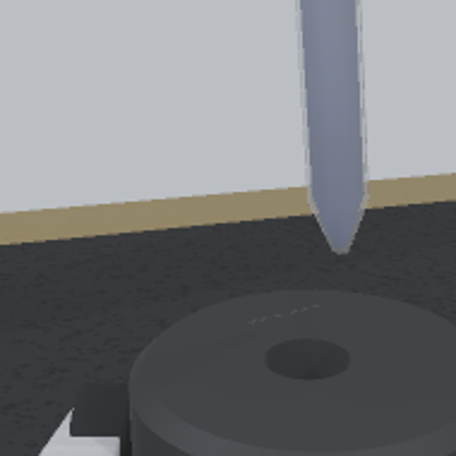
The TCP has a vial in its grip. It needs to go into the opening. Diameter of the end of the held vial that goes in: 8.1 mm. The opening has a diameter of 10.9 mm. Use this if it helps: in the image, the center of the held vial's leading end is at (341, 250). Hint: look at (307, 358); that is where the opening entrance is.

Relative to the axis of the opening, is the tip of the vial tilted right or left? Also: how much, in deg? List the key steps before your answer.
Tip at (341, 250)
30 mm back along its center line: (329, 26)
If it were straight, that would be at (345, 27)
The difference has a component of 16.7 px left
At about 8.11 px/mm, that's 16.7 / 8.11 = 2.1 mm
Its back end leans asin(2.1 / 30) = 4° that way, so its tip points right
So: 4° right
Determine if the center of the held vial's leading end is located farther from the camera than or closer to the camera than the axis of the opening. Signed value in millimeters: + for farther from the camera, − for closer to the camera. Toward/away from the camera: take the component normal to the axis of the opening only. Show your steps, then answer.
Tip at (341, 250), opening at (307, 358)
Gap along the axis ≈ 7.6 mm
Pushed straight in, it lands at (339, 302)
Its miss has a component of 56.4 px farther from the camera
Scale that way ≈ 3.46 px/mm
Offset = 56.4 / 3.46 = 16.3 mm
So: +16.3
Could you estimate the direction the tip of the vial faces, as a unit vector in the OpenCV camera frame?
[0.07, 0.91, 0.41]
